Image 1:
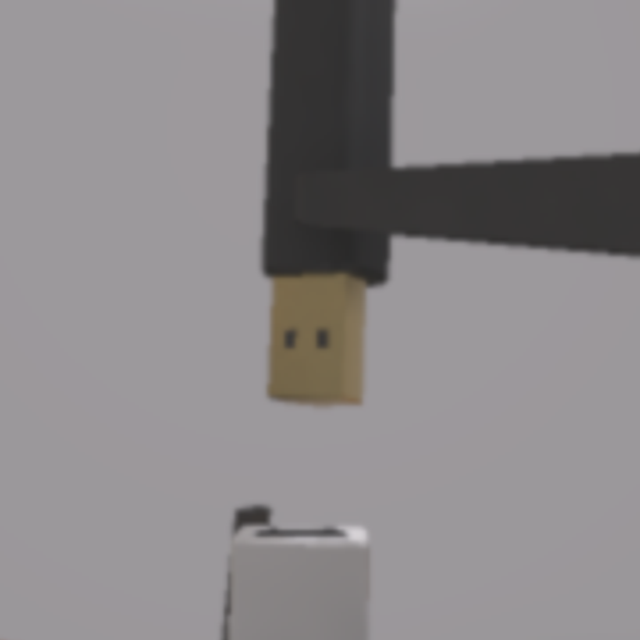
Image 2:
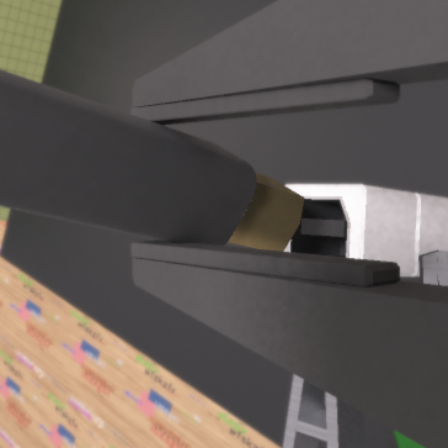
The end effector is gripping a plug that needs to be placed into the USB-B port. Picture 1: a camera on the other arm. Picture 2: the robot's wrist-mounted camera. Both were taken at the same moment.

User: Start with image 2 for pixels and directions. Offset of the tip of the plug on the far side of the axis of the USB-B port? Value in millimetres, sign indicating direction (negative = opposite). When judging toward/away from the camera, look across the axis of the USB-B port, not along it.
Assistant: -1.6

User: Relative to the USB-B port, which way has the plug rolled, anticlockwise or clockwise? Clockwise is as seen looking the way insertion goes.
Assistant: clockwise

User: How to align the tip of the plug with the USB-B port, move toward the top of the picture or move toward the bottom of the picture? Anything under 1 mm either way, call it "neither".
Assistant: down

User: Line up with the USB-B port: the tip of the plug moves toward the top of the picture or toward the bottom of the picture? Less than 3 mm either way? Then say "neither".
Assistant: neither

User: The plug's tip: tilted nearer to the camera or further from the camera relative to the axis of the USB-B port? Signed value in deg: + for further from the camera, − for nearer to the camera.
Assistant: +1
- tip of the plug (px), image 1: (321, 402)
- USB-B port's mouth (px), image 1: (301, 532)
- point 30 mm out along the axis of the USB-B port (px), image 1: (305, 216)
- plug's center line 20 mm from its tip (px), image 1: (328, 201)
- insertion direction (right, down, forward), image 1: [-0.01, 0.98, -0.18]
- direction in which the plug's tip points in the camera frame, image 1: [-0.04, 0.96, -0.28]
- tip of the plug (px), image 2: (273, 213)
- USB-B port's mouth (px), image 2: (318, 227)
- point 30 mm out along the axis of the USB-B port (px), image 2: (160, 212)
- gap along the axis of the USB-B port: 12.0 mm
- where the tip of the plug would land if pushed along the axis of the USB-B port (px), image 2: (330, 219)
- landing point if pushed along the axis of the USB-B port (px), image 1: (319, 531)

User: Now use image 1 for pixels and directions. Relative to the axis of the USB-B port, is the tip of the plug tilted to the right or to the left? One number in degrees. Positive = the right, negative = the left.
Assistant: -1
